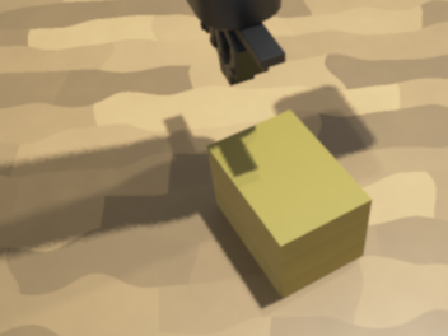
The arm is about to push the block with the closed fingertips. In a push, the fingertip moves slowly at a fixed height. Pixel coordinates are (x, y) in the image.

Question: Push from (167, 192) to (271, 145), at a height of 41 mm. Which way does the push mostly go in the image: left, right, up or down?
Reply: right

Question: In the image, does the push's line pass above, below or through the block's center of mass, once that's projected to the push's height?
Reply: Above it

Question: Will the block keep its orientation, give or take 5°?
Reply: No
